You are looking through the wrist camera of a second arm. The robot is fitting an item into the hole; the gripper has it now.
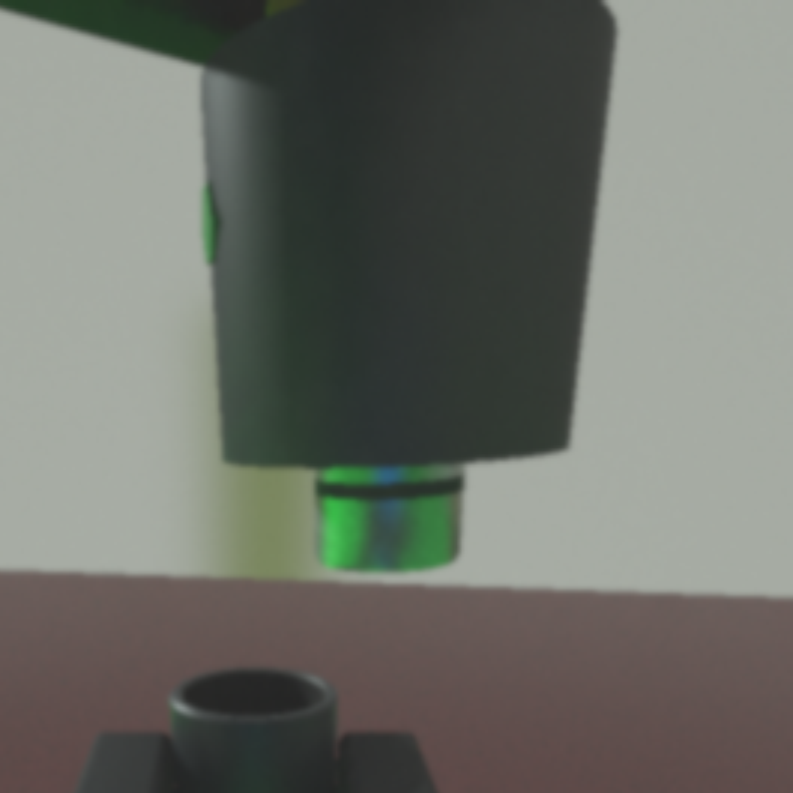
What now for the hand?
Tilt the item's tail end 3° away from the camera, pivoting on its tip. Shift the item 15 mm left and 4 mm away from the camera. Then slide it straight in.
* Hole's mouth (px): [253, 690]
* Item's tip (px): [386, 558]
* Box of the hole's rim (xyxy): [182, 669, 325, 715]
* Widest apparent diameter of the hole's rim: 143 px
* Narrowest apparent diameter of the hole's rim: 46 px
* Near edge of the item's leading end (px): [392, 573]
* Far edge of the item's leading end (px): [381, 545]
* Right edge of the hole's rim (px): [325, 691]
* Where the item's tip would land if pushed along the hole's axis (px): [378, 704]
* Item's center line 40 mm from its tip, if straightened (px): [410, 114]
